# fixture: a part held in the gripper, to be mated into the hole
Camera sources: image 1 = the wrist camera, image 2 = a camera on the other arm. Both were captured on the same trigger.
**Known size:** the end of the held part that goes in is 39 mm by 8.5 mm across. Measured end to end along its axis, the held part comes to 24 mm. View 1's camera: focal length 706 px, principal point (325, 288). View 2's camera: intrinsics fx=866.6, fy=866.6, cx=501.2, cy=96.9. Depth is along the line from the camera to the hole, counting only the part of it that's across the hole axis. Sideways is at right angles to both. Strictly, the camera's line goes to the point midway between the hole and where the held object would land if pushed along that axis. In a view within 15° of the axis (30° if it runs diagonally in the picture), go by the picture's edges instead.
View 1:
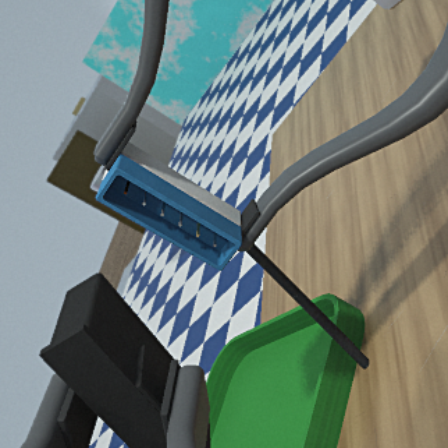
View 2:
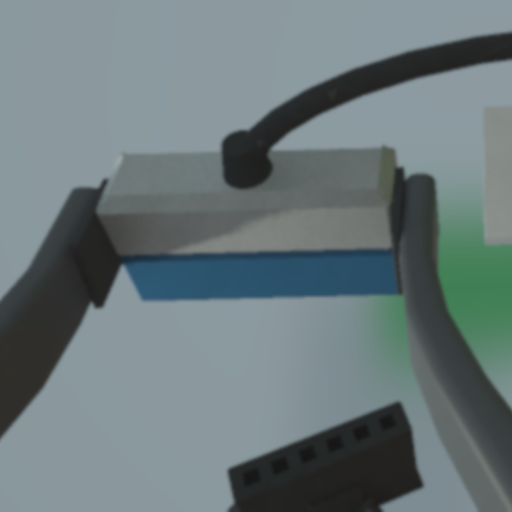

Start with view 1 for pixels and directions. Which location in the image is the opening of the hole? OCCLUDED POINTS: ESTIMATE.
(171, 222)
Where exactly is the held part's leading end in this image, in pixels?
(141, 349)
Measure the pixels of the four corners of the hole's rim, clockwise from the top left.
(117, 173), (236, 245), (219, 266), (101, 198)
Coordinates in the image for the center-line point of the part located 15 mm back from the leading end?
(137, 390)
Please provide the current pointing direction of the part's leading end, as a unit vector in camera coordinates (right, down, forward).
[-0.17, -0.46, 0.87]
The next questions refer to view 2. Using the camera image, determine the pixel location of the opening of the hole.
(278, 269)
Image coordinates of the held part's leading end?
(321, 448)
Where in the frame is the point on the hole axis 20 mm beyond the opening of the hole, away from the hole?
(298, 335)
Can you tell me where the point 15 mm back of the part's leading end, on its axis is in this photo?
(330, 484)
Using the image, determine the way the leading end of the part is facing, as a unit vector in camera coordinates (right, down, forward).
[-0.01, -0.79, -0.61]
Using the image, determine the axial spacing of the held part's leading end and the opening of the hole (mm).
64.0
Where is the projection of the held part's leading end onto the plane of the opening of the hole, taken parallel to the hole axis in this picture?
(262, 270)
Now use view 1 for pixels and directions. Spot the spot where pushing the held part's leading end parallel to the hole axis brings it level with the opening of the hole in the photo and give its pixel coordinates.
(163, 217)
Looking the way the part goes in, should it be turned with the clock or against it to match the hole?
Against it
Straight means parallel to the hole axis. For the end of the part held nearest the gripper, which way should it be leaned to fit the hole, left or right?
left
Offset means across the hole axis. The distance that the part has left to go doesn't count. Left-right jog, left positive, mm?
-2.3 mm
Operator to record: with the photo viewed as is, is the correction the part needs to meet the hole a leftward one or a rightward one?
Rightward
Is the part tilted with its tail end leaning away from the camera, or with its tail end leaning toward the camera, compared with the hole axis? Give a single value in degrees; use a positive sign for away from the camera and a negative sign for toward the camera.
-5
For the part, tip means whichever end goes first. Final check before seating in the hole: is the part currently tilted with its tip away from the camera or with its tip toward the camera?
It is tilted with its tip 5° away from the camera.
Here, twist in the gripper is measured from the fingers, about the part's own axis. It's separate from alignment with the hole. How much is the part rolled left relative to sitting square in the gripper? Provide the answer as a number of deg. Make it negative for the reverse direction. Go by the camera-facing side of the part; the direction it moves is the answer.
27
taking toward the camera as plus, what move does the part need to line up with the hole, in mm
-1.2 mm
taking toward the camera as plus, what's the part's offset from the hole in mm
+1.2 mm
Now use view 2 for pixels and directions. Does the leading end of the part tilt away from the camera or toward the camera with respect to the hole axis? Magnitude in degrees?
5 degrees away
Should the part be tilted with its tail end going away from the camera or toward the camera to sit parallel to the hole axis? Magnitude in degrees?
5 degrees away
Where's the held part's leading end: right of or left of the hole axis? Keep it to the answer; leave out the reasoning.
Left
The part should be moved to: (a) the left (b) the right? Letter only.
b
